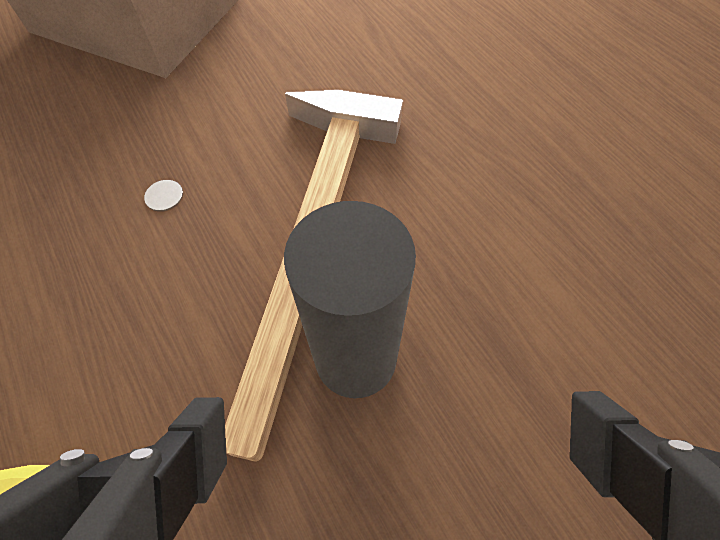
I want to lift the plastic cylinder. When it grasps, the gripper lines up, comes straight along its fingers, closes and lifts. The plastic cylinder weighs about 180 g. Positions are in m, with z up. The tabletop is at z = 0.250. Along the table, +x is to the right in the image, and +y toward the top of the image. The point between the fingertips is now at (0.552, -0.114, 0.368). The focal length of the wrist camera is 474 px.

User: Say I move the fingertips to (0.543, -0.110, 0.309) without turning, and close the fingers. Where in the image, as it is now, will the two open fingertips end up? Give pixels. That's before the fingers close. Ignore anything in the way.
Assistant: (243, 446) and (492, 442)

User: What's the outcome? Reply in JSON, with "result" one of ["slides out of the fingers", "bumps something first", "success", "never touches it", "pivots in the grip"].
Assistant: {"result": "never touches it"}

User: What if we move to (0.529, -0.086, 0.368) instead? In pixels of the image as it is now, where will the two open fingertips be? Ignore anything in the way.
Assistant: (169, 340) and (482, 335)

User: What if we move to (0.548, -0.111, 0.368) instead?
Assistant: (215, 421) and (555, 415)

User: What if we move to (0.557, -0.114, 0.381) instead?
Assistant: (232, 423) and (605, 418)

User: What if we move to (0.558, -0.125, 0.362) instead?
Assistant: (248, 474) and (592, 469)
